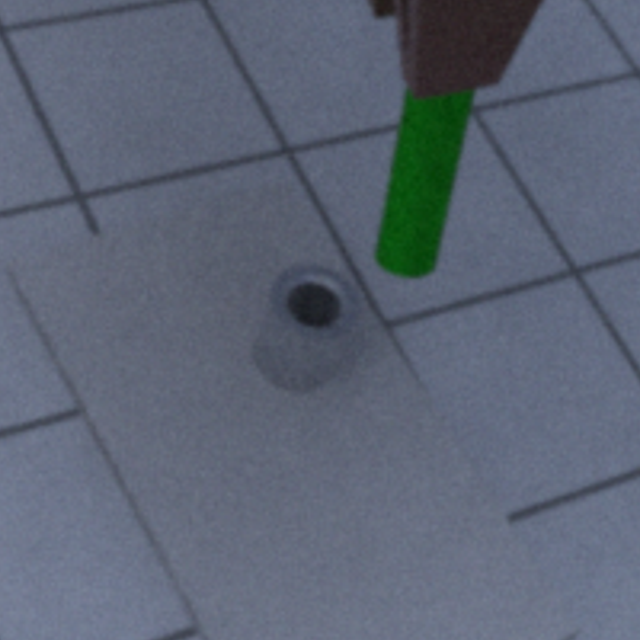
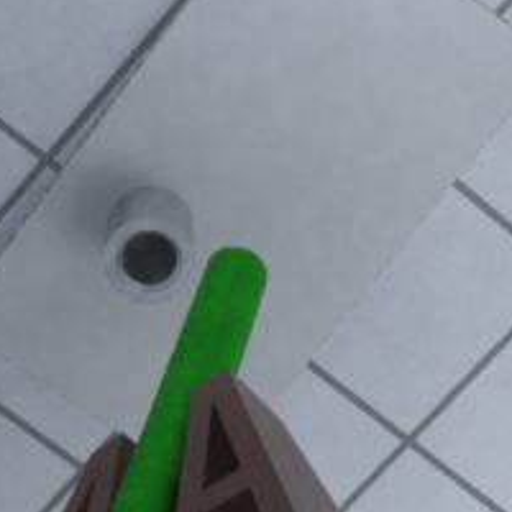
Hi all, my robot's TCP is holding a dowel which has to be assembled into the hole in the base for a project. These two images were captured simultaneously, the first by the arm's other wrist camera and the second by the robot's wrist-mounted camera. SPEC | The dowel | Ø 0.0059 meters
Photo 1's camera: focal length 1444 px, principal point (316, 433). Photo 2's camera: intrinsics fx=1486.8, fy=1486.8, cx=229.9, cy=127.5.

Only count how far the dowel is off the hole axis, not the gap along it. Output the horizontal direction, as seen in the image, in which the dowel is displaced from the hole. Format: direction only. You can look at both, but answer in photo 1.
right
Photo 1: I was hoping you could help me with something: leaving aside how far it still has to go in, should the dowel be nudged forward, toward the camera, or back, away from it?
back
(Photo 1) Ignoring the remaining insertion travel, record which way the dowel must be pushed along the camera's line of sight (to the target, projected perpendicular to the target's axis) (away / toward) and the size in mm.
Away, 10 mm
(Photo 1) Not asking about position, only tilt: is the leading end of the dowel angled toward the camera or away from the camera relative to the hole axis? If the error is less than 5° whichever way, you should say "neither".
Toward
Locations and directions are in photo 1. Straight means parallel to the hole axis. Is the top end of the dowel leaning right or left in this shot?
Left.
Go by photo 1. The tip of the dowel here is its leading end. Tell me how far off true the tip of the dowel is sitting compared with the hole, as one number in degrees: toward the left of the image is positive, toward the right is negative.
-9°
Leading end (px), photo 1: (405, 259)
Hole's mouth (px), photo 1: (315, 301)
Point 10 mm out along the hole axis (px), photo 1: (335, 246)
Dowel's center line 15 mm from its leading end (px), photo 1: (434, 119)
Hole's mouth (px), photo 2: (149, 261)
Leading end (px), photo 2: (236, 273)
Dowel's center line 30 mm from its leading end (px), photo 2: (162, 483)
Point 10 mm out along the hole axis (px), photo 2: (147, 296)
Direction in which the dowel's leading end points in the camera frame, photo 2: [0.19, -0.45, 0.87]
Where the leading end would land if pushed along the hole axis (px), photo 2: (229, 193)
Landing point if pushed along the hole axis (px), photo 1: (348, 390)
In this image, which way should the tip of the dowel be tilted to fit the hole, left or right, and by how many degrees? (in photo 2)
Left, 13 degrees
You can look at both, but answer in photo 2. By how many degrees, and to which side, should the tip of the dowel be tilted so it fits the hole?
13° to the left
